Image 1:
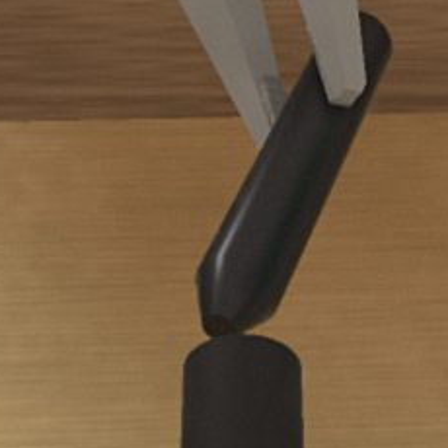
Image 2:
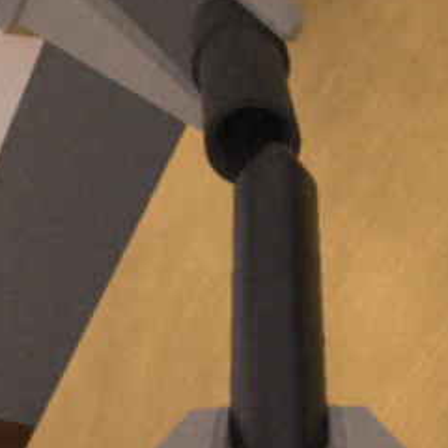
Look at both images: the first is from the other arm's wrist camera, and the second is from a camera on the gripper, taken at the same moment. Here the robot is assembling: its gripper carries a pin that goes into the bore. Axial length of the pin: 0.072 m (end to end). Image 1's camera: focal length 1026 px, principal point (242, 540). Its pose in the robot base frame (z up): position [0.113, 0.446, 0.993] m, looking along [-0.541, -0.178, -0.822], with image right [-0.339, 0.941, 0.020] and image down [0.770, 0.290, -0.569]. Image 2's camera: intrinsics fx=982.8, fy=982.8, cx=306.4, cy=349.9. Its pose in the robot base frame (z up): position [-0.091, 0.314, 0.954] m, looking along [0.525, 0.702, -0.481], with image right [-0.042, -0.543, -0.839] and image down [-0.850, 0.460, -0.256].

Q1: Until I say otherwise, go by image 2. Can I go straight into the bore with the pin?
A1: Not yet. Swing the pin's back end 7° right and 19° closer to the camera, pivoting on its tip. Shift the pin 3.2 mm left and 1.6 mm farther from the camera. Then push it straight in.
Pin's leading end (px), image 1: (218, 328)
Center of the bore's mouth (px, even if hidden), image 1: (242, 371)
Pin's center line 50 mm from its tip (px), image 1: (321, 119)
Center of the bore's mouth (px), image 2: (253, 144)
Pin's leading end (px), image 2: (275, 154)
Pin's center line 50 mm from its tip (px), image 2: (279, 440)
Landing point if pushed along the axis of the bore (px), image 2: (270, 131)
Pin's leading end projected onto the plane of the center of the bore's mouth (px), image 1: (218, 377)
